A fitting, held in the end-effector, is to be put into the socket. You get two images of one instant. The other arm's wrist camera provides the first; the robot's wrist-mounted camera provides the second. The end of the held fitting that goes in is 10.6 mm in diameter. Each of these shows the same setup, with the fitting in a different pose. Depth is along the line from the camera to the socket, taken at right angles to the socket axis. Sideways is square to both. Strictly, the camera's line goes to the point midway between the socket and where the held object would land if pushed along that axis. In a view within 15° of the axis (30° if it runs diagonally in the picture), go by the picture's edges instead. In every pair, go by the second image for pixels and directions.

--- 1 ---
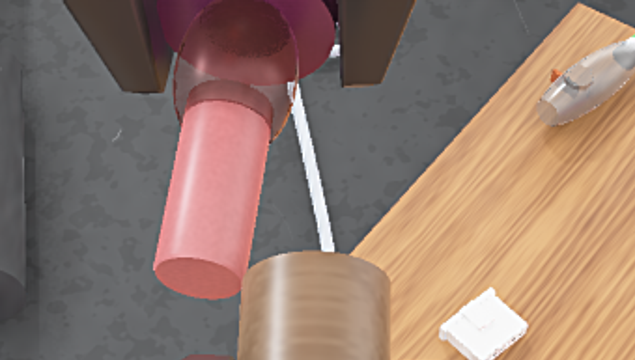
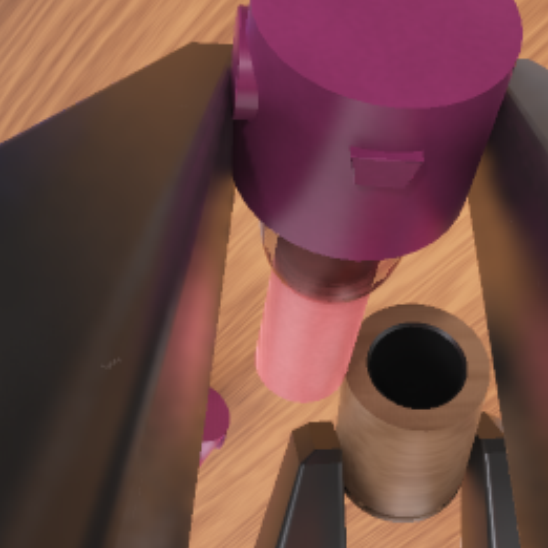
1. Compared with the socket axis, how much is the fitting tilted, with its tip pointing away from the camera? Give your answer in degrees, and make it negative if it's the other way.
-0.8
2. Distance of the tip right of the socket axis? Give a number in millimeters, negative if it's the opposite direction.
-13
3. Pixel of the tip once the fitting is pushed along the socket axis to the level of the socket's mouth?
(300,366)
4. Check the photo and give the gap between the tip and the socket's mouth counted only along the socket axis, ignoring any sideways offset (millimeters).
1 mm

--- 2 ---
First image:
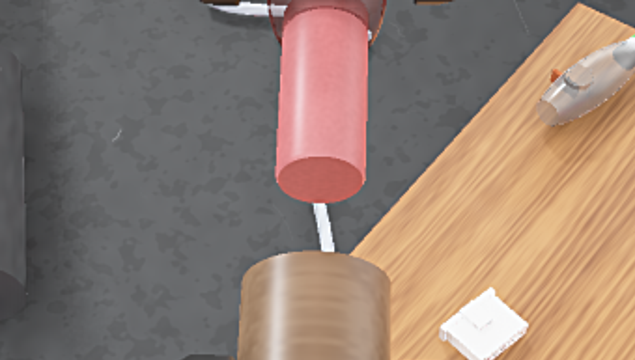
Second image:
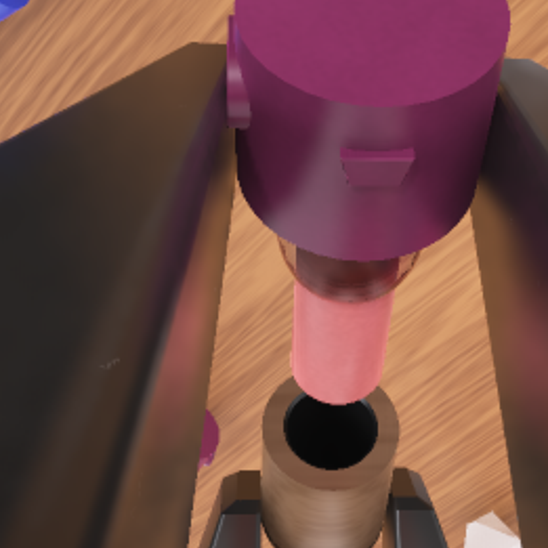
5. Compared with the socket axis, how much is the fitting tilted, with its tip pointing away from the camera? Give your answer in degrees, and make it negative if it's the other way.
0.0
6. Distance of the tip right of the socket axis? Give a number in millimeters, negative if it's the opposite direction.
0
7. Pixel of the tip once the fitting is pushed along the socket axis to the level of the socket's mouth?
(330,426)
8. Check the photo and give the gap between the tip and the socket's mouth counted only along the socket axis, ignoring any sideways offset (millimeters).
14 mm

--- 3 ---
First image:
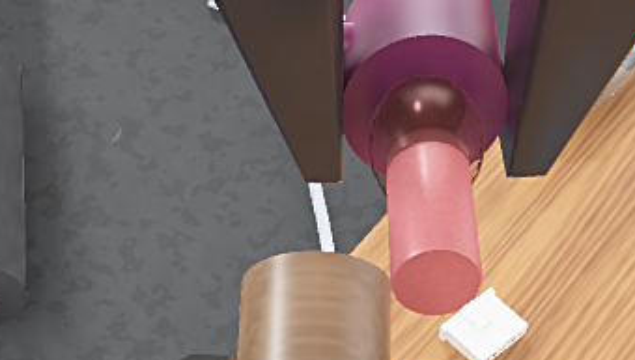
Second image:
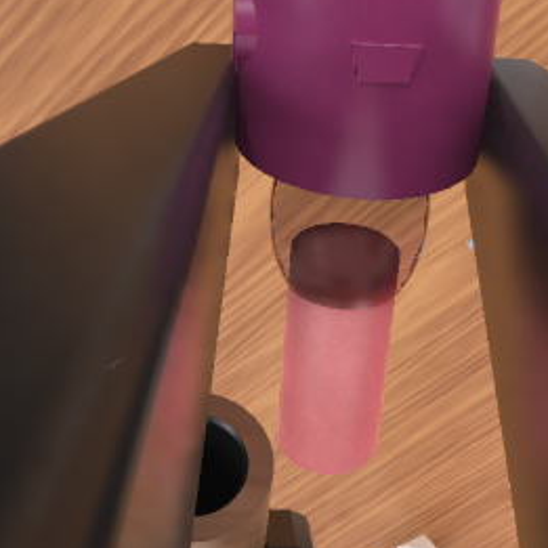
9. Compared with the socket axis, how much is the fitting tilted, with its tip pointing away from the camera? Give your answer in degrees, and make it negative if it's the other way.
-21.4
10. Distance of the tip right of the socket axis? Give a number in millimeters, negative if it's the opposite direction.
+14
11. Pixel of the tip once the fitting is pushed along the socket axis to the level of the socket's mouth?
(324,450)
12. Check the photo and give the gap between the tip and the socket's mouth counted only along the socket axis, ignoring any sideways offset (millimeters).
2 mm

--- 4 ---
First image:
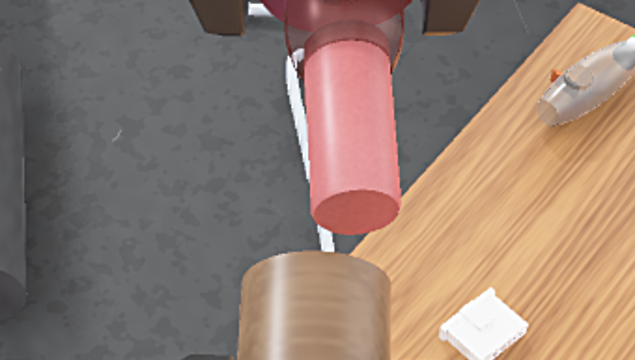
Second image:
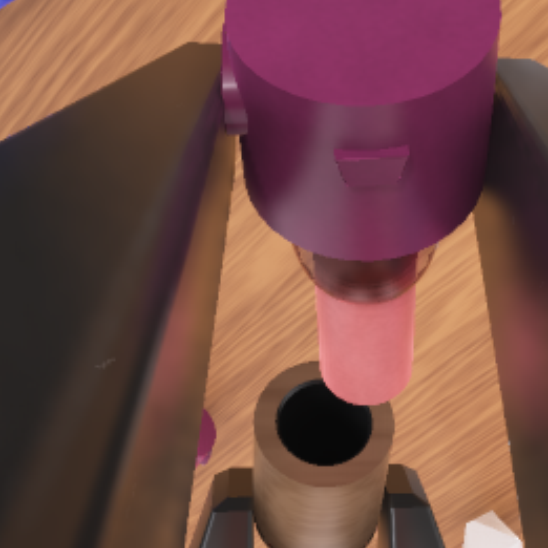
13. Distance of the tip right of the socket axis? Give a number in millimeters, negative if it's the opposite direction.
+4
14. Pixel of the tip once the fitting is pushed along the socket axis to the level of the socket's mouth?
(360,413)
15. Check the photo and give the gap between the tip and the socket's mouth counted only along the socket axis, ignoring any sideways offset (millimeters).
10 mm

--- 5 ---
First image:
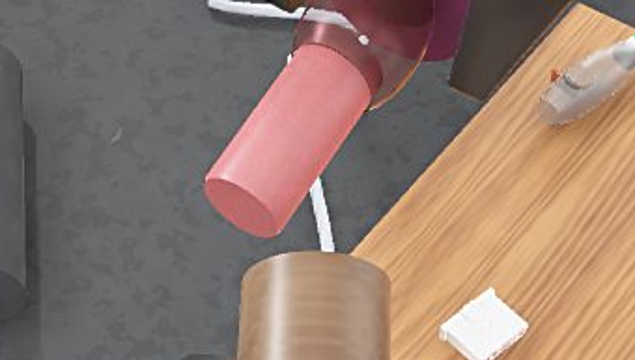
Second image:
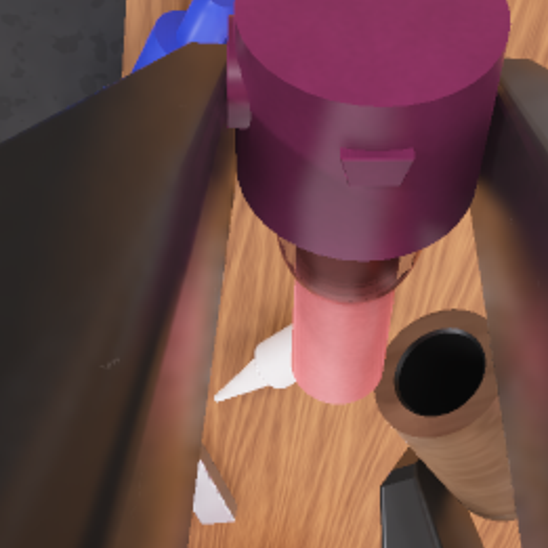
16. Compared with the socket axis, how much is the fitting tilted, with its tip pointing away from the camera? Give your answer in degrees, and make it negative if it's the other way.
+17.4
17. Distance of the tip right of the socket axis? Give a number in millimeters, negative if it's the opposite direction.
-9
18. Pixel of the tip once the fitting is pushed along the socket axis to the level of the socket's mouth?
(370,402)
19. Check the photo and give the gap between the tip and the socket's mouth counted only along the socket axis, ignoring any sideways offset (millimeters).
9 mm
